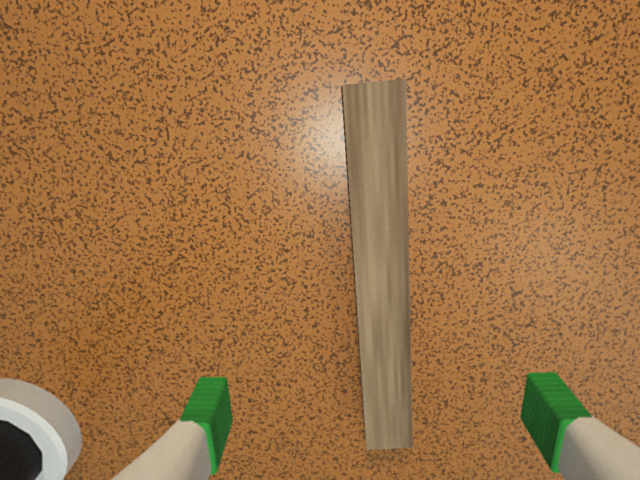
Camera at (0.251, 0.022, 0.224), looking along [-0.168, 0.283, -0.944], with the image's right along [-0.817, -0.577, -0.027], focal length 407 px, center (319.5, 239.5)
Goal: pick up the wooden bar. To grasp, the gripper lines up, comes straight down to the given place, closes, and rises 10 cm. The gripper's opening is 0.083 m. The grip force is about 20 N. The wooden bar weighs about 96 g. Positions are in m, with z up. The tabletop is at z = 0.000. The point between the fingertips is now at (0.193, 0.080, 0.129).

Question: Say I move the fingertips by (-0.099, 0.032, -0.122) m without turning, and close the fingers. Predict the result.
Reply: A finger hits the wooden bar on the way in.

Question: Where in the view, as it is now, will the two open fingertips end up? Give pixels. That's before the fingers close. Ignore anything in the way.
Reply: (382, 374) and (515, 372)
